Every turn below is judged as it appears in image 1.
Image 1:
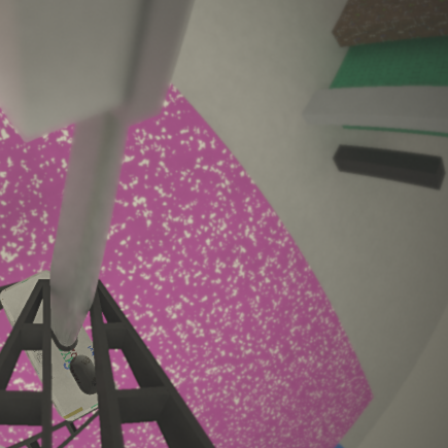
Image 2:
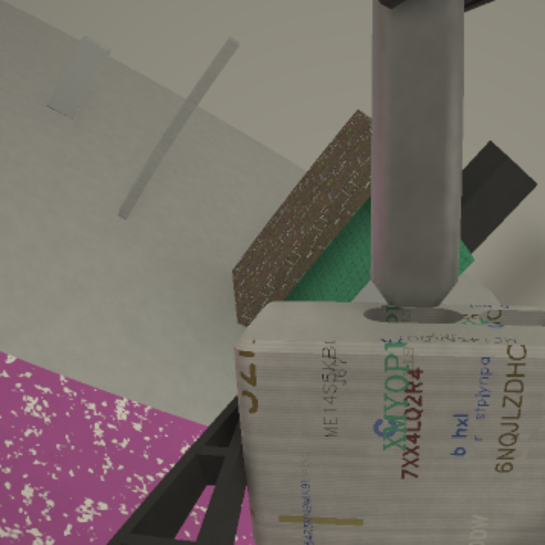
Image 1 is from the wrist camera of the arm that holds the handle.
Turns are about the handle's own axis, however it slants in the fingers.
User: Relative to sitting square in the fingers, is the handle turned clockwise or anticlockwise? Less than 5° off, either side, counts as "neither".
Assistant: Anticlockwise

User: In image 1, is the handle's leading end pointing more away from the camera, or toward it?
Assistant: Away
